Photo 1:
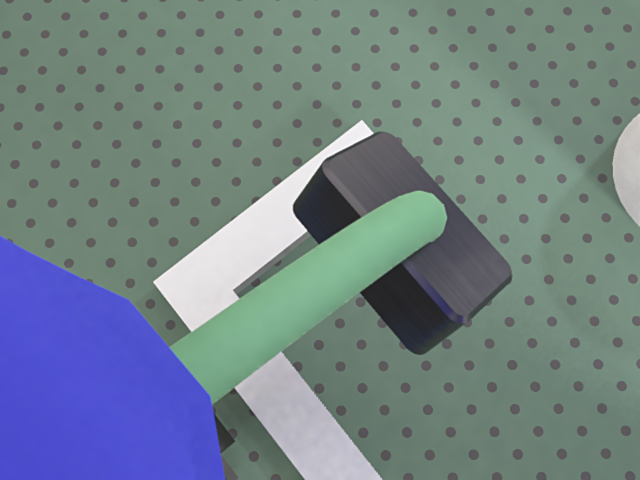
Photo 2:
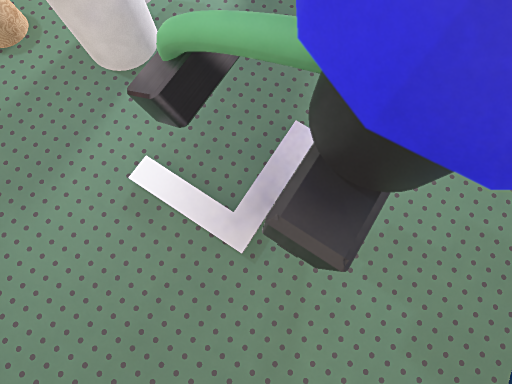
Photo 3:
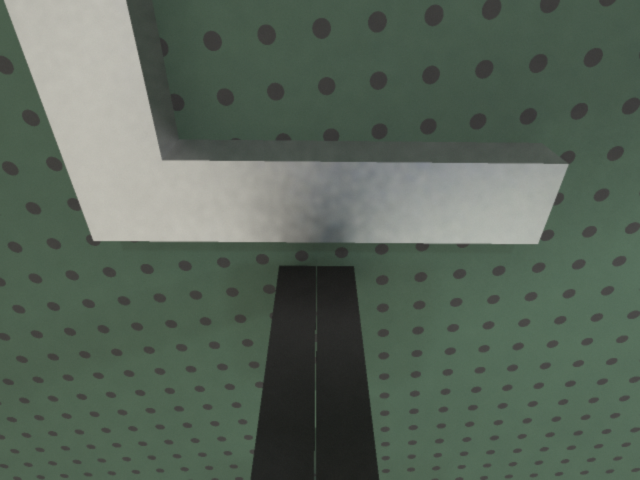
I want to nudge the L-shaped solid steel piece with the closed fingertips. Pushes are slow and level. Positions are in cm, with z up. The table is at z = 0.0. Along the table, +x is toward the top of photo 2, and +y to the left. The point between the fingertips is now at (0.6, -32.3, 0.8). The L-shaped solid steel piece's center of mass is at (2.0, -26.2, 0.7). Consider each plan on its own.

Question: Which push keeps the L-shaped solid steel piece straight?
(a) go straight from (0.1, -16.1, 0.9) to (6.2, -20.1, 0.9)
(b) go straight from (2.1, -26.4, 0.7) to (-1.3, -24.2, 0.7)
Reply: (b)
